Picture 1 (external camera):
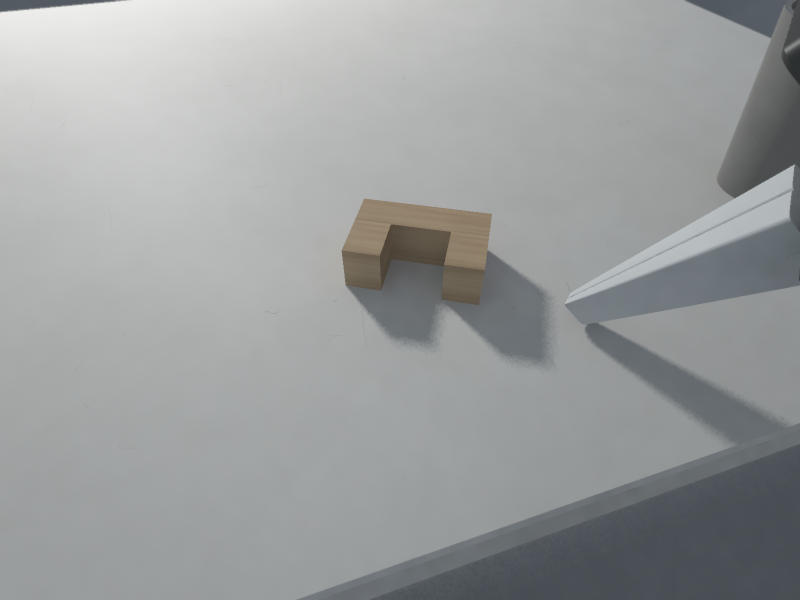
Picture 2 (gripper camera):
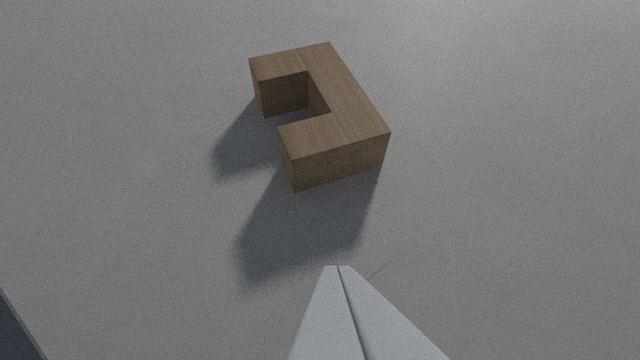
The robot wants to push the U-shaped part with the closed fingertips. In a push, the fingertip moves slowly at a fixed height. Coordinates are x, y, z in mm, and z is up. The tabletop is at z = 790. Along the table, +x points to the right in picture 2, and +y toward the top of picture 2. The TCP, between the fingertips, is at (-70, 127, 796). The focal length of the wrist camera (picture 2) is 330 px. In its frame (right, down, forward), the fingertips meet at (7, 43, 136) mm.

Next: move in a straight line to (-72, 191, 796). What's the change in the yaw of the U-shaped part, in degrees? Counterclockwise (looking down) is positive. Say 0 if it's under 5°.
0
